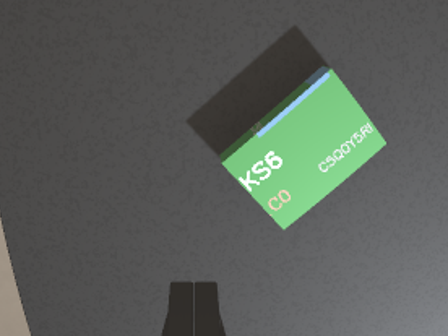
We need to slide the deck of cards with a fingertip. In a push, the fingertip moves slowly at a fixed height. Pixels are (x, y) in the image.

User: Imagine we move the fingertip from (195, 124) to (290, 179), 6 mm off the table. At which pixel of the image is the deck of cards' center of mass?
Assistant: (304, 149)

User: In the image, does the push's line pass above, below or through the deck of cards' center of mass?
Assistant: Below it

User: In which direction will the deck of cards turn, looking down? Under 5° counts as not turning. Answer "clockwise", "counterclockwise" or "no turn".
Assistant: counterclockwise
